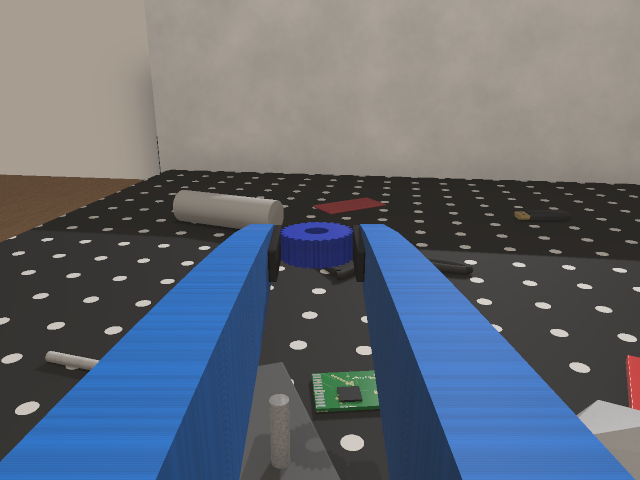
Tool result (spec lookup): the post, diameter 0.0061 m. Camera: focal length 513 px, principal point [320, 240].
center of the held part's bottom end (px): [317, 257]
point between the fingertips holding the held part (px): [317, 238]
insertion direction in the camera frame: [0.00, 0.95, 0.32]
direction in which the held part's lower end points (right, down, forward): [0.01, 0.96, 0.28]
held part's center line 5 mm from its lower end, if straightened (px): [317, 240]
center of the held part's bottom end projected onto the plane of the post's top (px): [317, 392]

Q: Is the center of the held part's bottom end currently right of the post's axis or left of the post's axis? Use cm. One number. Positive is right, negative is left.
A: 1.2

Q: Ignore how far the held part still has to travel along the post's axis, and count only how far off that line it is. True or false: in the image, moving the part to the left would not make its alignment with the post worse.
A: True

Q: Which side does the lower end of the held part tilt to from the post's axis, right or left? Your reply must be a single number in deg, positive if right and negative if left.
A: 1

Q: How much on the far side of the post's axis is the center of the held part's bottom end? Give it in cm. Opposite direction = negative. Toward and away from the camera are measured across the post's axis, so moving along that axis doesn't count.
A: 0.3

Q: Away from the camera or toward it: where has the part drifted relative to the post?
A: Away from it

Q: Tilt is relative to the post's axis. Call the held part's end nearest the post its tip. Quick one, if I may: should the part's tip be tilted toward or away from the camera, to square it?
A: Away

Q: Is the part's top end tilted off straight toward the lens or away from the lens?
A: Away from the lens, 2 degrees.
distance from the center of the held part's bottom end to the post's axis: 1.2 cm
